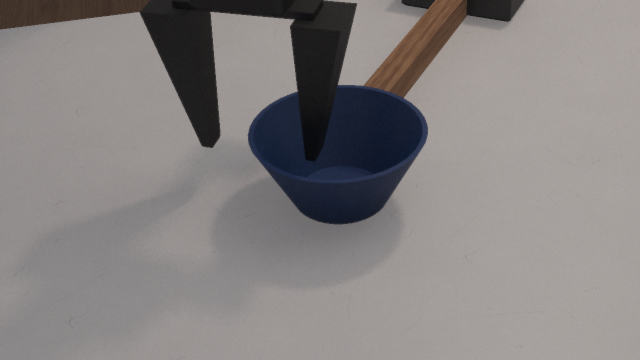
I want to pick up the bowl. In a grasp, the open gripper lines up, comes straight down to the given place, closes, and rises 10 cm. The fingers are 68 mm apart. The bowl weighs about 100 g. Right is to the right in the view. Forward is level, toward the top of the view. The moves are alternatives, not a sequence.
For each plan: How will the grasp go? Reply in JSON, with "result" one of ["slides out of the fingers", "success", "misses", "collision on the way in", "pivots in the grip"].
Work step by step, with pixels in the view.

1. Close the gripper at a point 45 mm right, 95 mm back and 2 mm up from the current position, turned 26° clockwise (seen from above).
Open fingertips: [288, 209] and [371, 254]
Their height above the table: 33 mm
Way in: a finger hits the bowl at [293, 178].
Answer: {"result": "collision on the way in"}

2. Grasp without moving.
Open fingertips: [216, 142] and [309, 154]
Their height above the table: 31 mm
Way in: clear.
The fingers overlap it by 22 mm from their tips.
Width at the pads: 16 mm
Once gripped, the pads press on it about 15° from head-on.
Weight: about 100 g
Center of mass: [339, 166], 52 mm horizontally from the middle of where it's gripped
That's more twist than the pads can resist.
Answer: {"result": "pivots in the grip"}
